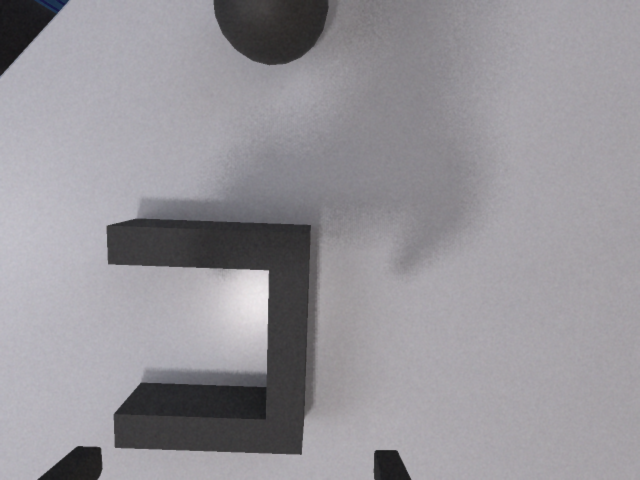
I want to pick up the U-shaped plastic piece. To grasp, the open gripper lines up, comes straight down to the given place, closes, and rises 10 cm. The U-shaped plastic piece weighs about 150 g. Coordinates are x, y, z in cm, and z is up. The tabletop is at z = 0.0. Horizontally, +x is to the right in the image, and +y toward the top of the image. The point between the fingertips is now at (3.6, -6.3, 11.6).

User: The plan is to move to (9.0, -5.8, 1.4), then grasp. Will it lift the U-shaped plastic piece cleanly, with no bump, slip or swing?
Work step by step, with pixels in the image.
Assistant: Open fingertips: (296, 327) and (451, 328)
Their height above the table: 1.4 cm
Way in: a finger hits the U-shaped plastic piece at (293, 333).
Answer: No

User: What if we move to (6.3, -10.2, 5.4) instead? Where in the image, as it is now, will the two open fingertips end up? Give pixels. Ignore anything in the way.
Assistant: (235, 450) and (416, 452)

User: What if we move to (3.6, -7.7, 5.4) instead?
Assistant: (172, 397) and (357, 400)

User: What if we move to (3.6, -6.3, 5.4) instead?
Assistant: (171, 368) and (357, 370)
